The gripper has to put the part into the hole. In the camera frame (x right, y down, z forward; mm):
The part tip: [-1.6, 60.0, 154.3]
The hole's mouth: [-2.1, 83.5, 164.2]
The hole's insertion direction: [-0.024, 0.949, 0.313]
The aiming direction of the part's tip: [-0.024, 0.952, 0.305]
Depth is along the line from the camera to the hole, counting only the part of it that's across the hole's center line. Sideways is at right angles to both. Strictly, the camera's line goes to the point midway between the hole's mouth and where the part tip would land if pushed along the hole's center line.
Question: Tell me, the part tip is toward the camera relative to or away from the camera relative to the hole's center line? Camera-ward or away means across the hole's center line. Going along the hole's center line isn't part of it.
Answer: Toward
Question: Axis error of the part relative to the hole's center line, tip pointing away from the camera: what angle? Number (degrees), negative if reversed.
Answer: -0.5
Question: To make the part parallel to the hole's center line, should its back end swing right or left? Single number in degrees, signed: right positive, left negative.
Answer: 0.0
